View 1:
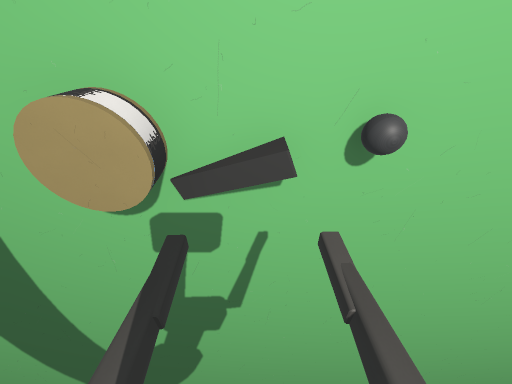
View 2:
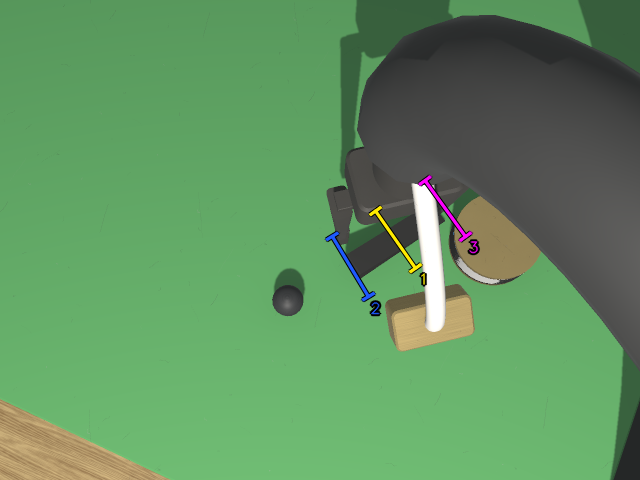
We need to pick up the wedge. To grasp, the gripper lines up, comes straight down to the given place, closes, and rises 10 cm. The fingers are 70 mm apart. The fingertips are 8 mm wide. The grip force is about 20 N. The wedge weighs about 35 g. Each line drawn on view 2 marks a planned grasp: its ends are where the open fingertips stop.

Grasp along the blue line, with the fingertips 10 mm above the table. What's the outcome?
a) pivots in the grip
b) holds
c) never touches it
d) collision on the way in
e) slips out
b
